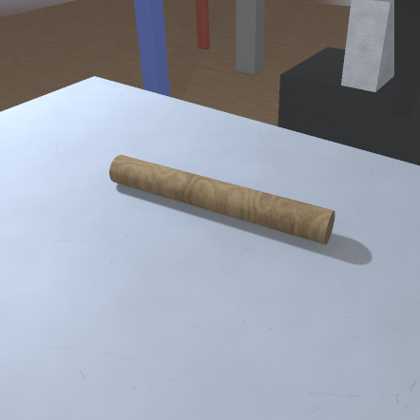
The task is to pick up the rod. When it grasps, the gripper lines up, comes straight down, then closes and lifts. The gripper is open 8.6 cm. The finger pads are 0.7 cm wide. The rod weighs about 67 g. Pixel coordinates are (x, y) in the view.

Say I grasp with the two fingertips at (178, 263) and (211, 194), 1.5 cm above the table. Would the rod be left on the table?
Yes.
